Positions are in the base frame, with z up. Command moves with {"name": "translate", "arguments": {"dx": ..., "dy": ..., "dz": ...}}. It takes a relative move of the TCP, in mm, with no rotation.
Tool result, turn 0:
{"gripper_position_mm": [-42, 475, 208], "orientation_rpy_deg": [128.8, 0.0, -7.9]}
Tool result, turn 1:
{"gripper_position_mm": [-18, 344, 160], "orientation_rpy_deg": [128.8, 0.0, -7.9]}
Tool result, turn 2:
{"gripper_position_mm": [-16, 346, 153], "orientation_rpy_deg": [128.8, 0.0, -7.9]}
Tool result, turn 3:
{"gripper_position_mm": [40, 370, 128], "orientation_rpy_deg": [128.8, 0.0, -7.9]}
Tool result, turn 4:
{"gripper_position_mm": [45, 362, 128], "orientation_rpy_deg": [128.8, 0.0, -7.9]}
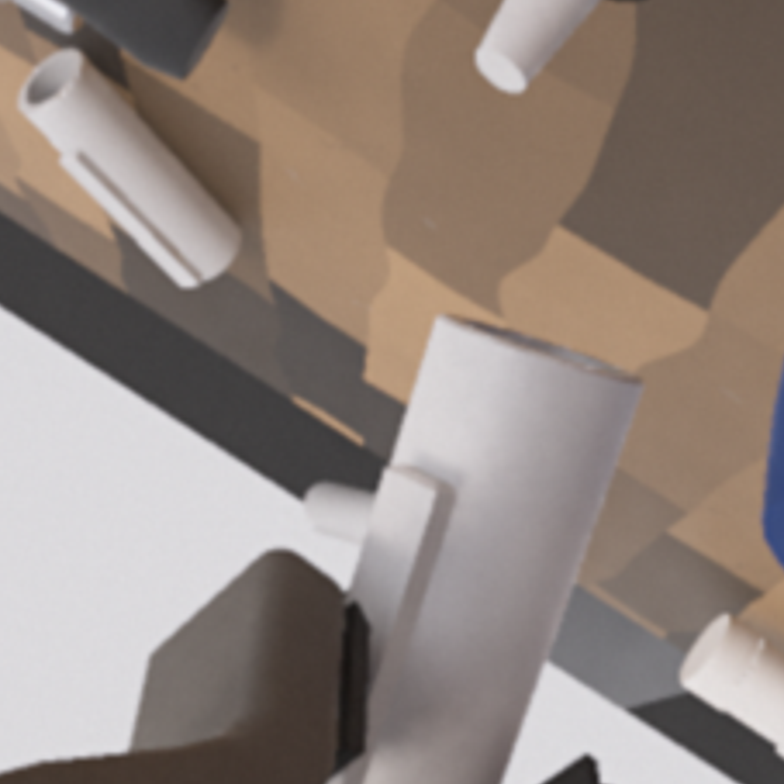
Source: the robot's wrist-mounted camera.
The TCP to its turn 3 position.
{"name": "translate", "arguments": {"dx": -5, "dy": 8, "dz": 0}}

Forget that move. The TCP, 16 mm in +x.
{"name": "translate", "arguments": {"dx": 16, "dy": 0, "dz": 0}}

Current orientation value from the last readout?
[128.8, 0.0, -7.9]
